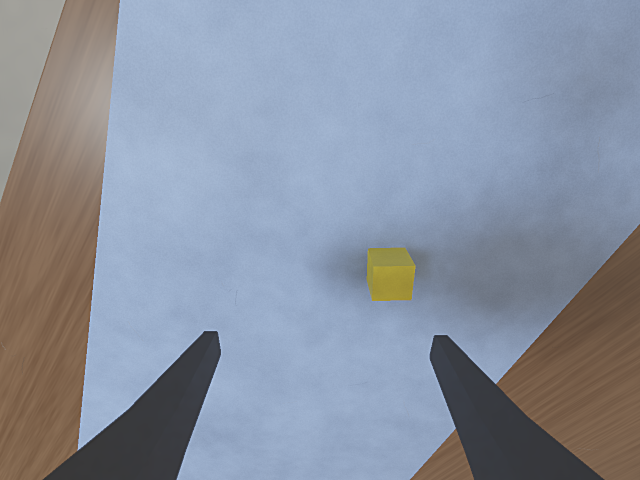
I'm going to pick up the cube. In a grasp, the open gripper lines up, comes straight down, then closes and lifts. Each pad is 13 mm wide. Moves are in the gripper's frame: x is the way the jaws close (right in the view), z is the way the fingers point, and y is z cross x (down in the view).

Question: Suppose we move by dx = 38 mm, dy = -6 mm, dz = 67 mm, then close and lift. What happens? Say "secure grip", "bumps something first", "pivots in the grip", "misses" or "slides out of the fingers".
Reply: secure grip
